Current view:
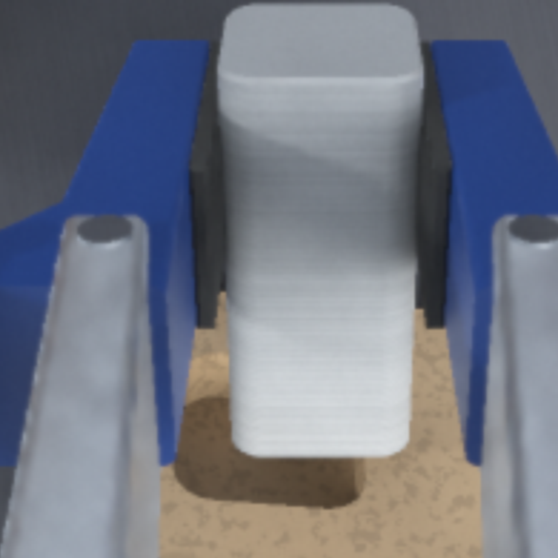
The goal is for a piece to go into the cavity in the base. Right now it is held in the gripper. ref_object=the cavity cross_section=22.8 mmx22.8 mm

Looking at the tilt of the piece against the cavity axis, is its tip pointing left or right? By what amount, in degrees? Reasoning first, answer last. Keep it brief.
Tip at (320, 402)
30 mm back along its center line: (320, 187)
If it were straight, that would be at (356, 218)
The difference has a component of 40.7 px left
At about 9.1 px/mm, that's 40.7 / 9.1 = 4.5 mm
Its rear end leans asin(4.5 / 30) = 9° that way, so its tip points right
Answer: 9° right
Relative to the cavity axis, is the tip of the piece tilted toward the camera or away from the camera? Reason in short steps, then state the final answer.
Tip at (320, 402)
30 mm back along its center line: (320, 187)
If it were straight, that would be at (356, 218)
The difference has a component of 30.0 px away from the camera
At about 5.85 px/mm, that's 30.0 / 5.85 = 5.1 mm
Its rear end leans asin(5.1 / 30) = 10° that way, so its tip points toward the camera
Answer: Toward
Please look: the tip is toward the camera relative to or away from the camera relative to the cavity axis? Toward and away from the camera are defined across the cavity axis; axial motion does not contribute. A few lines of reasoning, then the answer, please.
Tip at (320, 402), cavity at (271, 426)
Gap along the axis ≈ 3.0 mm
Pushed straight in, it lands at (317, 418)
Its miss has a component of 16.3 px away from the camera
Scale that way ≈ 6.32 px/mm
Offset = 16.3 / 6.32 = 2.6 mm
Answer: Away
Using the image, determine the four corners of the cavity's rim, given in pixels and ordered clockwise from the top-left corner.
(185, 349), (361, 365), (366, 512), (169, 496)
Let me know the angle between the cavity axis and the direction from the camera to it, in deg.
40
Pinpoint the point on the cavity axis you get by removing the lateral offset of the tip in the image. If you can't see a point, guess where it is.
(274, 410)
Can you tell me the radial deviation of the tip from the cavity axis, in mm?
5.9
